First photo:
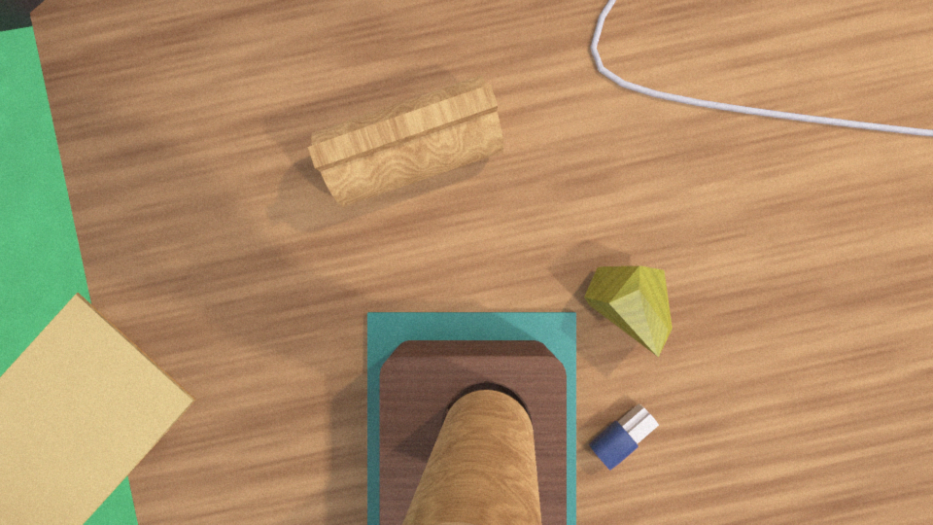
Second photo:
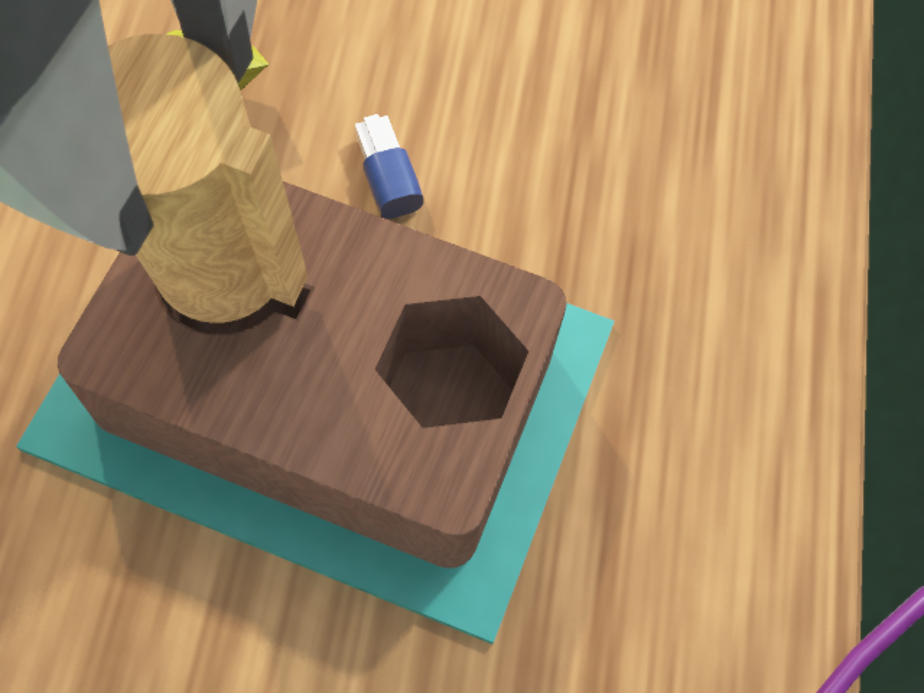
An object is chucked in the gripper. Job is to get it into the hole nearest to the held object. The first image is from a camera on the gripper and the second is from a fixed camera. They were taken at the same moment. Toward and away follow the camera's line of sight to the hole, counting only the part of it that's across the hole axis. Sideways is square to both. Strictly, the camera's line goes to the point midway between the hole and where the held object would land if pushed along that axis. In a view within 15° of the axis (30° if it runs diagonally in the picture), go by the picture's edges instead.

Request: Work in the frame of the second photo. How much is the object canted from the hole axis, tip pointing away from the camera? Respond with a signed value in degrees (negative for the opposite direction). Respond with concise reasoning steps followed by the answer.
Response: If it were straight, the object would be seen about 30° from end-on
It's seen about 23° from end-on
Its tail end leans 30 - 23 = 7° nearer to the camera, so its tip points further from the camera
=> 7

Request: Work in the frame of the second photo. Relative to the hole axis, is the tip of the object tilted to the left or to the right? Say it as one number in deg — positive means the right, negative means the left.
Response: 3

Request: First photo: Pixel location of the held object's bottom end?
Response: (487, 434)

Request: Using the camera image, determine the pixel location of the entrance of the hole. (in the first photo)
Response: (486, 426)

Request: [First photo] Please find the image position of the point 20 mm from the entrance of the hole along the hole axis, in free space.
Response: (489, 446)

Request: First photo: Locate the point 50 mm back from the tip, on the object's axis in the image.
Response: (476, 509)

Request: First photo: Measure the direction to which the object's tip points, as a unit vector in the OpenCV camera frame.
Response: [0.12, -0.04, 0.99]

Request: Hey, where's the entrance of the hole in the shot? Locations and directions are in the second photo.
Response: (223, 272)

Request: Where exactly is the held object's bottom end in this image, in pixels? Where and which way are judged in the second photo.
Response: (219, 259)

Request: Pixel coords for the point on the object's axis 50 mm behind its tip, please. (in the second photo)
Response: (184, 181)

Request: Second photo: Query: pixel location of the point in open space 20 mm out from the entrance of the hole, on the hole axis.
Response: (212, 238)

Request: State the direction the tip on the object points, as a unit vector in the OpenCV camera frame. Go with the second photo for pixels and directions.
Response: [-0.04, 0.29, 0.96]

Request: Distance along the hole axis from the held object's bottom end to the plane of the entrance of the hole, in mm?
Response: 8.2 mm

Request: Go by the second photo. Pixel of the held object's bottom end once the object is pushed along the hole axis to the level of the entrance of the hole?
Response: (224, 272)

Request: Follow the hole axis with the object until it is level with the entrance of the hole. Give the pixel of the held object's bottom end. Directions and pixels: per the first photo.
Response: (486, 426)

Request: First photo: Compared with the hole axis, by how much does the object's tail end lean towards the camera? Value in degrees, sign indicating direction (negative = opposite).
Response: -1
